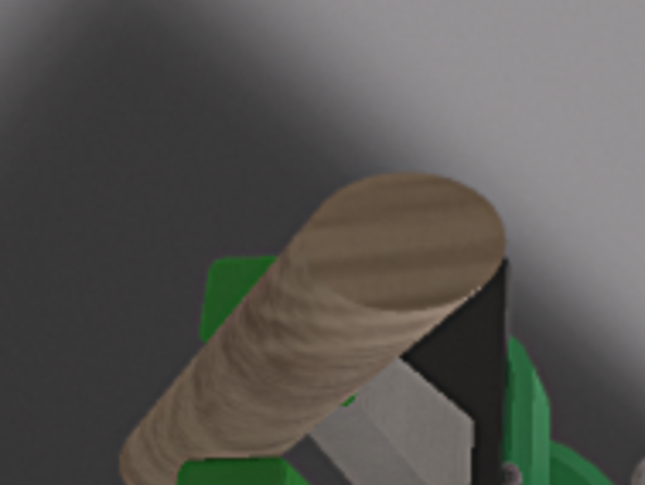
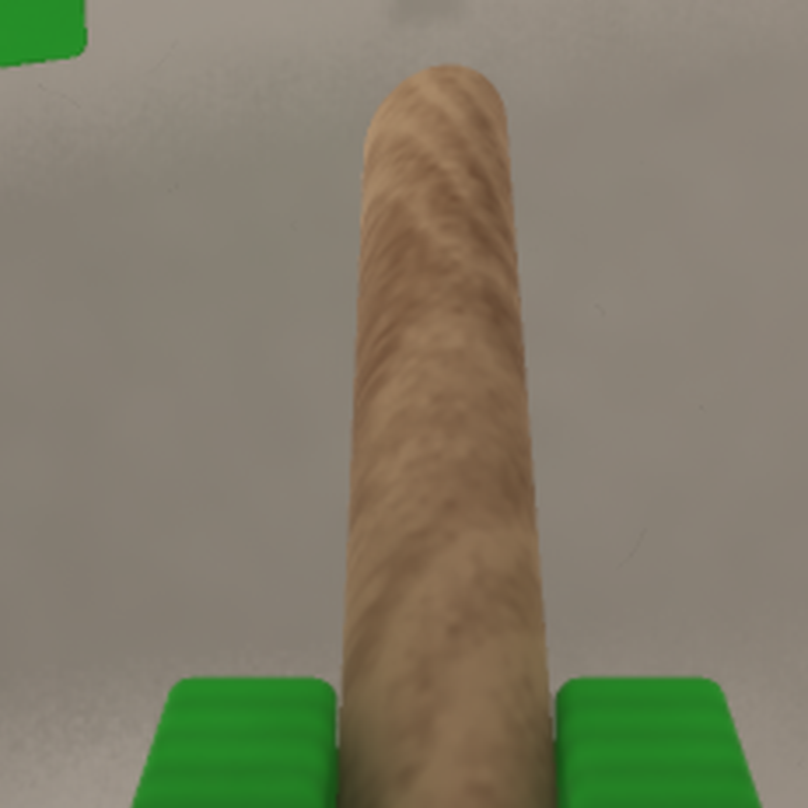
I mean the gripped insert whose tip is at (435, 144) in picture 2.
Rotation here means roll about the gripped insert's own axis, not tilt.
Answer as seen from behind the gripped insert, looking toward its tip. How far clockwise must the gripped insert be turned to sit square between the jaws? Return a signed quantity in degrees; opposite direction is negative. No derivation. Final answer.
-14.3
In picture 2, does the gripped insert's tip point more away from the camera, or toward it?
Away
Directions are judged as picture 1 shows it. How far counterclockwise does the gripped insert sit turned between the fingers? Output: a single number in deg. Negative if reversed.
14.3
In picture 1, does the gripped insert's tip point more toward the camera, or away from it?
Toward
